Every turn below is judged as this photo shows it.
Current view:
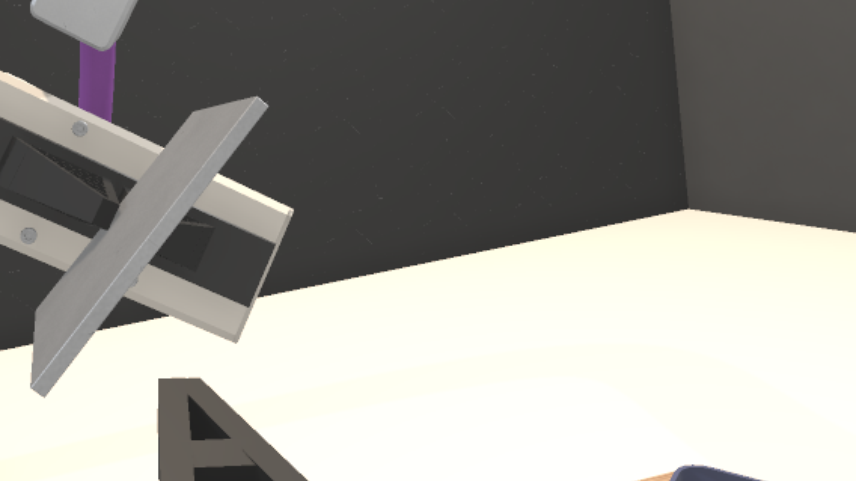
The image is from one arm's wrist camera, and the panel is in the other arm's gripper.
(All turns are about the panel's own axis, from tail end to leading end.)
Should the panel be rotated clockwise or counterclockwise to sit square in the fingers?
counterclockwise

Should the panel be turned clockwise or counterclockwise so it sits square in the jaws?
counterclockwise
